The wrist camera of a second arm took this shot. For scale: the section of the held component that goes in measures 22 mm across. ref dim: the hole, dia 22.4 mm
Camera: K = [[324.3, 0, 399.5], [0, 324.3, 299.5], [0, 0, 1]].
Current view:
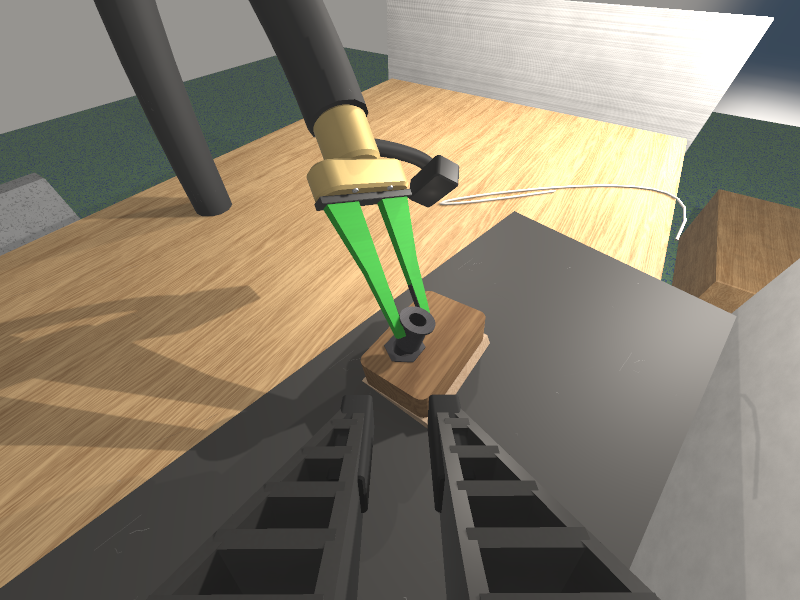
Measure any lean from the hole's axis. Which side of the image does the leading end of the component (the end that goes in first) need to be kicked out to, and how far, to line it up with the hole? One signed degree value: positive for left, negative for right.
-21°
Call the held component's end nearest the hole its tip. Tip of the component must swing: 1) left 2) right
2
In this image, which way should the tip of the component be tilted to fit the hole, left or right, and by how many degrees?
Right, 21 degrees
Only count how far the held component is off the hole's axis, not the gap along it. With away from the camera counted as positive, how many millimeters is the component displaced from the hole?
-7 mm
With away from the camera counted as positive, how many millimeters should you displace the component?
7 mm
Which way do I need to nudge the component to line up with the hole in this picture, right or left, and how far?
Left, 3 mm
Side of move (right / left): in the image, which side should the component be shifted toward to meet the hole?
Left
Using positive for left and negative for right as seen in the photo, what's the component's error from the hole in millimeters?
-3 mm
